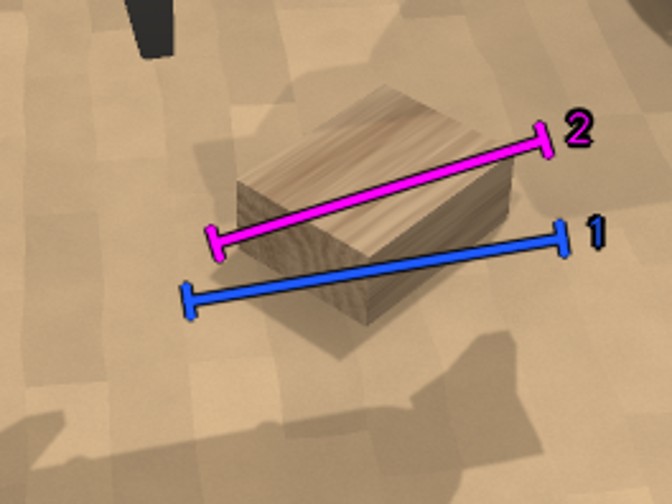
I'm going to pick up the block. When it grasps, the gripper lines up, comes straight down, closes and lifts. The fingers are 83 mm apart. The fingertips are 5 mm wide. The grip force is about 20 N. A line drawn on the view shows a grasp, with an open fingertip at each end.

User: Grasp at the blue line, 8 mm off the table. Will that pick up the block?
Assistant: No
